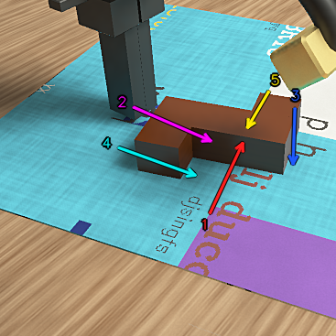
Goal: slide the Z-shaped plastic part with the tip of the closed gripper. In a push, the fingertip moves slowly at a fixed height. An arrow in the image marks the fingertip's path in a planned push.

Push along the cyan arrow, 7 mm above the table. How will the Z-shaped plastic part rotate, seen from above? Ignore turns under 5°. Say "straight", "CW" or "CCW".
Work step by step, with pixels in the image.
The push goes from [118, 147] to [195, 175].
In the image, it goes mostly right.
The center of mass is at [222, 133]. Projected to the push's height, it's at [222, 139].
The push's line passes below the center of mass.
Pushing right, below the center of mass, turns it counterclockwise.
Answer: CCW
